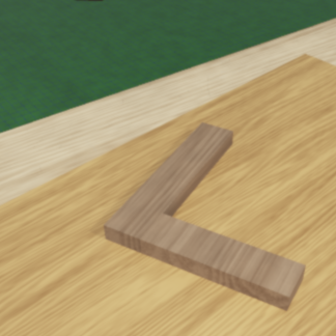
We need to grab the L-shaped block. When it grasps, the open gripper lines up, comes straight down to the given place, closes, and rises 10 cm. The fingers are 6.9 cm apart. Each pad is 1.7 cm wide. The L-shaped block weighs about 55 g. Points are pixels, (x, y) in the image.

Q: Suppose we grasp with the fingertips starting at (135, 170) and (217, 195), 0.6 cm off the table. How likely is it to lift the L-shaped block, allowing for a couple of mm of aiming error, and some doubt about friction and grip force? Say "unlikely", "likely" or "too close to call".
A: likely
